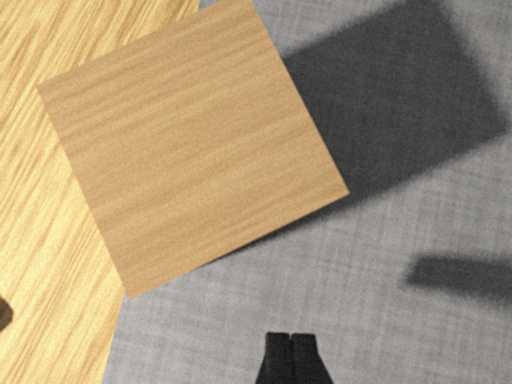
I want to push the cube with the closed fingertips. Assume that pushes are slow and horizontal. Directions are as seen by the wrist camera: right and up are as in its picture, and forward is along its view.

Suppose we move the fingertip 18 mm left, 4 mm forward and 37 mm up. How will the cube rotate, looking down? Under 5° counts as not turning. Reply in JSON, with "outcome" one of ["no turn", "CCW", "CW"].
{"outcome": "no turn"}

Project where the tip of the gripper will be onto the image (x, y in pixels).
[226, 215]

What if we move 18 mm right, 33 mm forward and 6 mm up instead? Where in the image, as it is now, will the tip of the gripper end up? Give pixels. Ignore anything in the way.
[332, 297]

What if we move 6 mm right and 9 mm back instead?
[313, 360]

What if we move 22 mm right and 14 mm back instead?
[380, 368]
